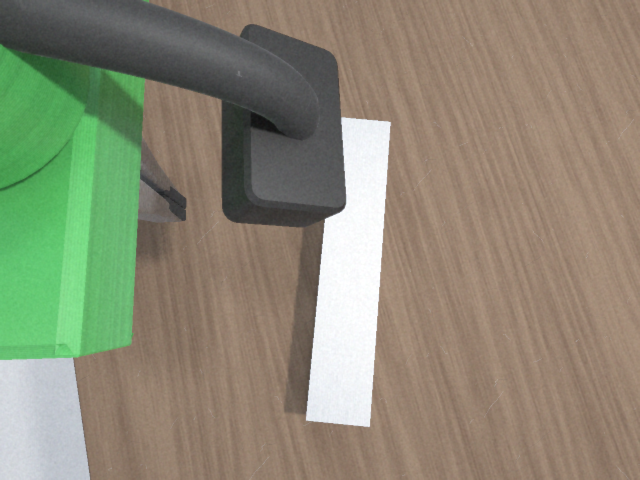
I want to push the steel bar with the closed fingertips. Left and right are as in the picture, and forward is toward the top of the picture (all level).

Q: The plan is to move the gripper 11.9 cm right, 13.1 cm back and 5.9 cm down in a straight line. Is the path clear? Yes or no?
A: No
